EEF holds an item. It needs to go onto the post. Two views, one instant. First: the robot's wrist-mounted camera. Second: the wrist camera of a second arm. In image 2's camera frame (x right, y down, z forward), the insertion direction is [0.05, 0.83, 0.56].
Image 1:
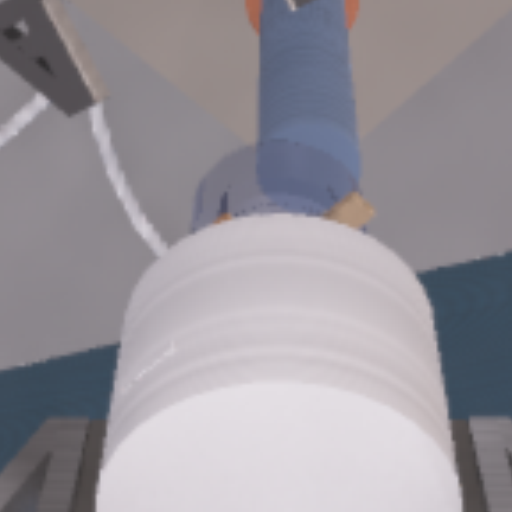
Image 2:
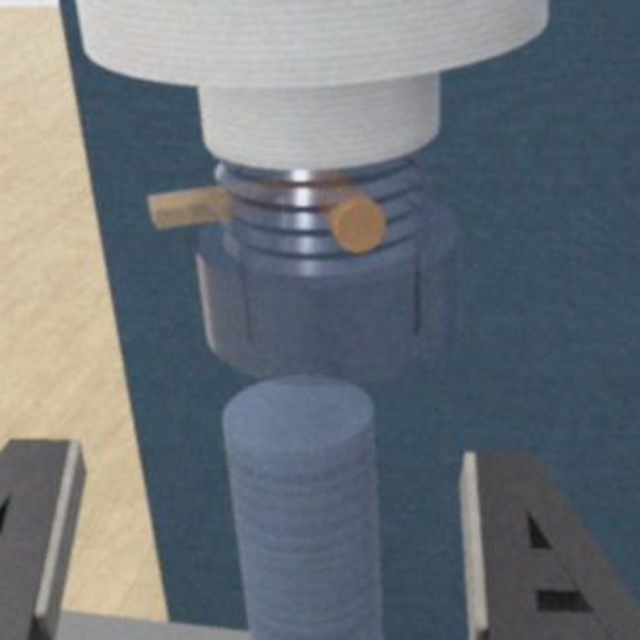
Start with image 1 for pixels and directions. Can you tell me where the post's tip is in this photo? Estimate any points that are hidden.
(308, 169)

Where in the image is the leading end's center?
(278, 214)

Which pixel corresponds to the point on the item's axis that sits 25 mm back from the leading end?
(278, 321)

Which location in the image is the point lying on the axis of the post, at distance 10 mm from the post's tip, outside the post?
(310, 206)

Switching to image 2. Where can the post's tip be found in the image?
(297, 411)

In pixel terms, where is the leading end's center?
(333, 325)

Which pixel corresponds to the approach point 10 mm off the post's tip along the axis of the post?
(290, 327)

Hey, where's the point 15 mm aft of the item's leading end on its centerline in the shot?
(324, 181)

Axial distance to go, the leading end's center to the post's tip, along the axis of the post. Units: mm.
11 mm

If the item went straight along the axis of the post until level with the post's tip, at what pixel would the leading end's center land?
(339, 417)

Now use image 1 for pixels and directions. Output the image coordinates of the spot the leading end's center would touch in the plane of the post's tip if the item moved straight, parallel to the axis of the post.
(278, 174)

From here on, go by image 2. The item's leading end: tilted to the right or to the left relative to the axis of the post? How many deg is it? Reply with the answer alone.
0 deg

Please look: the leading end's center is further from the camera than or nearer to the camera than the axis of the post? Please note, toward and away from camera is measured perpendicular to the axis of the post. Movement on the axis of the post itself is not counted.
Nearer

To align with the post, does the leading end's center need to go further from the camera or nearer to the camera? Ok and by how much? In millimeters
2 mm further

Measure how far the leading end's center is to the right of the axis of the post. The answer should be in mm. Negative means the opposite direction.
4

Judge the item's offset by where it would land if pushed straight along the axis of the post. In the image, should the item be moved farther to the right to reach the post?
No
